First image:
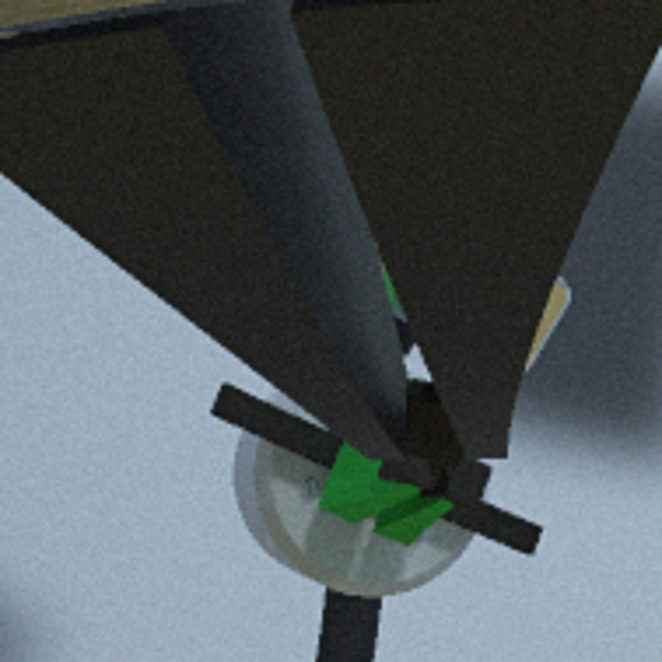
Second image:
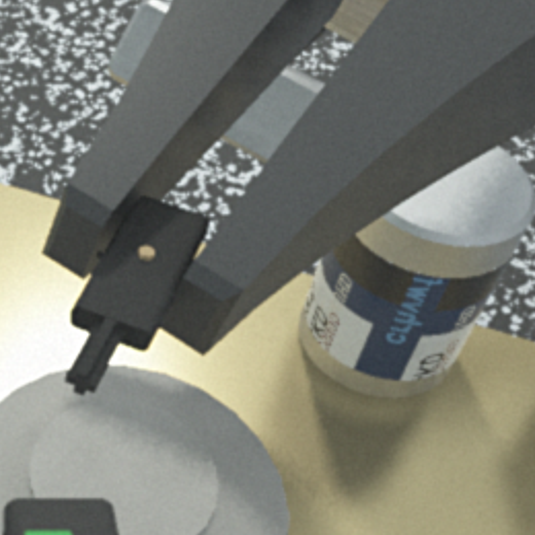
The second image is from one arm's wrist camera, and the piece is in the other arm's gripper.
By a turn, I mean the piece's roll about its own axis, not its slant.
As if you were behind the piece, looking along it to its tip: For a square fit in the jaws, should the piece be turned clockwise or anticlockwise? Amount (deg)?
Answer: Anticlockwise, 10.4 deg
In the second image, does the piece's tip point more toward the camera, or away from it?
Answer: Toward
